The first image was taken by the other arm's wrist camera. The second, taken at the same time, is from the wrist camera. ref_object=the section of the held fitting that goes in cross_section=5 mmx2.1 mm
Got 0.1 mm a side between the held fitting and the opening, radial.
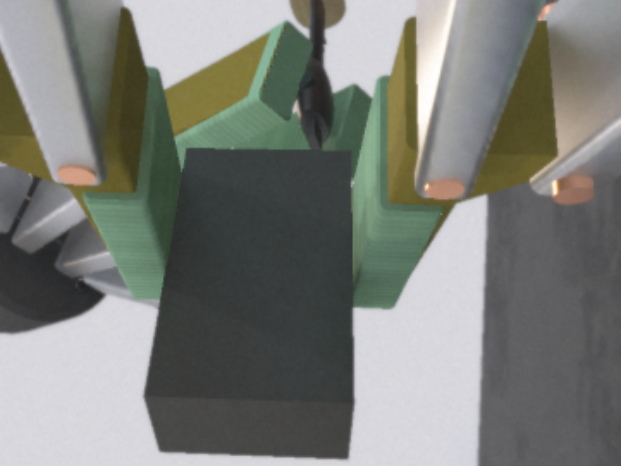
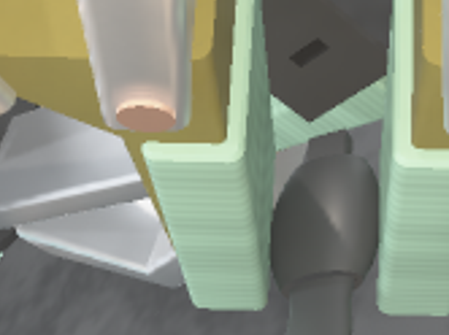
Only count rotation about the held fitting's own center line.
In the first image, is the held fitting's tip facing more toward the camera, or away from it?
Toward
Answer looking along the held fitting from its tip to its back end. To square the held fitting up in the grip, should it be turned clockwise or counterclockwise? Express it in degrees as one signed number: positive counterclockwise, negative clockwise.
+25
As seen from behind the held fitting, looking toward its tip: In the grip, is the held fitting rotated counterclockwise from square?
Yes
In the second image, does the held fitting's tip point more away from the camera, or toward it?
Away
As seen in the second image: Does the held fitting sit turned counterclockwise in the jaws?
Yes
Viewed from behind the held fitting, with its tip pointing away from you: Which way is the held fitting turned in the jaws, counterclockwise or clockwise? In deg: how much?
25 degrees counterclockwise
